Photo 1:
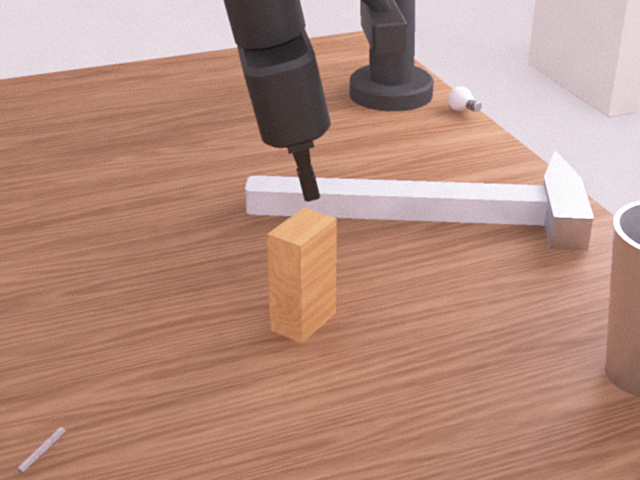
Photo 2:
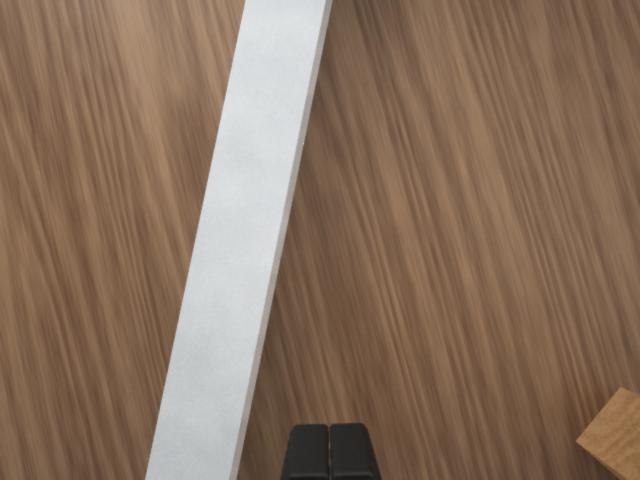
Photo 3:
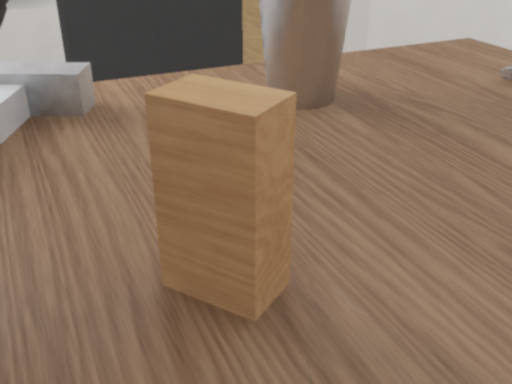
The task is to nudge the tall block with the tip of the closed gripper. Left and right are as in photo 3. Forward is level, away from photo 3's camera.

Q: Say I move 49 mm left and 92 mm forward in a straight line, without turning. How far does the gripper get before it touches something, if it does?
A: All the way
